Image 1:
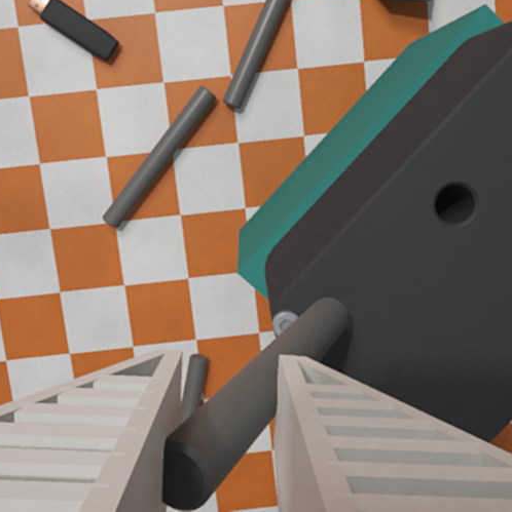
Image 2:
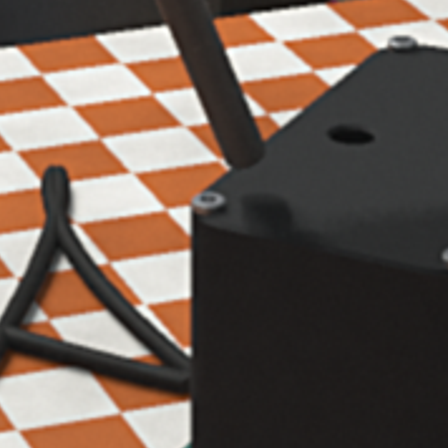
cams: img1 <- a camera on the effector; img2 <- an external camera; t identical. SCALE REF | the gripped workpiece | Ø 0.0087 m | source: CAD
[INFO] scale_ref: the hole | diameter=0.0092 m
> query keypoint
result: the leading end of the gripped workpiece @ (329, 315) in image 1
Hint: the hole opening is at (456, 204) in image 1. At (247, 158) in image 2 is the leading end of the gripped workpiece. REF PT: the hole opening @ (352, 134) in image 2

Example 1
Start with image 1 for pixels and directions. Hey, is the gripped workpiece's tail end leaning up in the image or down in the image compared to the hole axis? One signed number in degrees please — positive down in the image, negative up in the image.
-0.1

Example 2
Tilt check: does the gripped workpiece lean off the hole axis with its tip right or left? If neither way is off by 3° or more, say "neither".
Right

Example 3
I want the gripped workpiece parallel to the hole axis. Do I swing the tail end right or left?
Right
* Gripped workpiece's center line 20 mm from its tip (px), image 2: (211, 73)

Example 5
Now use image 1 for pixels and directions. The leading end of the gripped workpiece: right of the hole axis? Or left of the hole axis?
Left
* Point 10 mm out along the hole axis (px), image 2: (353, 89)
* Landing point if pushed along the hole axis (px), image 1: (325, 306)
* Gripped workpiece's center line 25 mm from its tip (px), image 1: (296, 351)
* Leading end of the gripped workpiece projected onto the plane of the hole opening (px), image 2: (247, 195)

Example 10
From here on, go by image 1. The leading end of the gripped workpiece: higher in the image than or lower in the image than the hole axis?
Lower

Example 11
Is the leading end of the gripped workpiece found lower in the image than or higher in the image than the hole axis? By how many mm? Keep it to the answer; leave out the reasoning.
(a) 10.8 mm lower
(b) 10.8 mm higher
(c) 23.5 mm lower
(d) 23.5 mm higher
c
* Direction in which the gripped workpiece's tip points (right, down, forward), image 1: [0.33, -0.14, 0.93]
